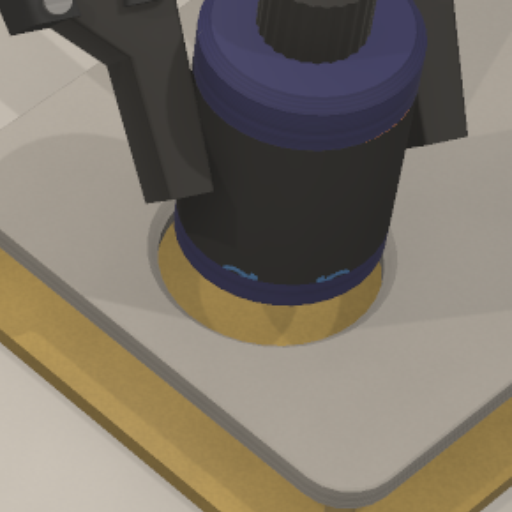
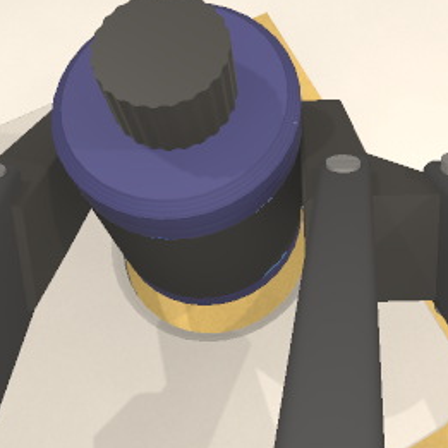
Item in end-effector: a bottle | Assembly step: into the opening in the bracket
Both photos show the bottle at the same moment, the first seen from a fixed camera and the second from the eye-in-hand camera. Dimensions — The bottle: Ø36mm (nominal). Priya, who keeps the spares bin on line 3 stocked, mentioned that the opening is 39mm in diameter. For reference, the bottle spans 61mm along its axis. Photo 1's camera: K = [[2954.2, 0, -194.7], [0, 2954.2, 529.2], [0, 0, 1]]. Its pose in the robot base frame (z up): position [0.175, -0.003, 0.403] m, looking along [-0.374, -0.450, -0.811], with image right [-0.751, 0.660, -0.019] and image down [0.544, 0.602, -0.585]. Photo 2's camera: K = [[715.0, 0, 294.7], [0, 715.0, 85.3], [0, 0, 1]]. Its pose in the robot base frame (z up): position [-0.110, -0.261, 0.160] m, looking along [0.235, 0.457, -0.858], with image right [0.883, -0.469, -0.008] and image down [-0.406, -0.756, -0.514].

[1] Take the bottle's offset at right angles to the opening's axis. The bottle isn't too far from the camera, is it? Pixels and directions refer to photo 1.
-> No, it isn't.
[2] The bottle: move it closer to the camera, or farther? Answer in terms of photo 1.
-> Farther
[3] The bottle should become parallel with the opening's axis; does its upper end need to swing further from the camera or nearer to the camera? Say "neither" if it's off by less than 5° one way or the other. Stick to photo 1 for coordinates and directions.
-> neither
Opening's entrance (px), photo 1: x=271, y=250
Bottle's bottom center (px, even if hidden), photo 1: x=278, y=232
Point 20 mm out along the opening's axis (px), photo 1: x=284, y=171
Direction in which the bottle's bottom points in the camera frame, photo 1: [0.02, 0.58, 0.81]
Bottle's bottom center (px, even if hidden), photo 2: x=212, y=217
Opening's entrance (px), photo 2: x=215, y=234
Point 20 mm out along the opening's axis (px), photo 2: x=203, y=197
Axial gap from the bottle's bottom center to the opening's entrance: 6.2 mm
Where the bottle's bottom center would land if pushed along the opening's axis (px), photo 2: x=215, y=227
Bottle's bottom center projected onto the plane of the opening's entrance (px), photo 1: x=274, y=256
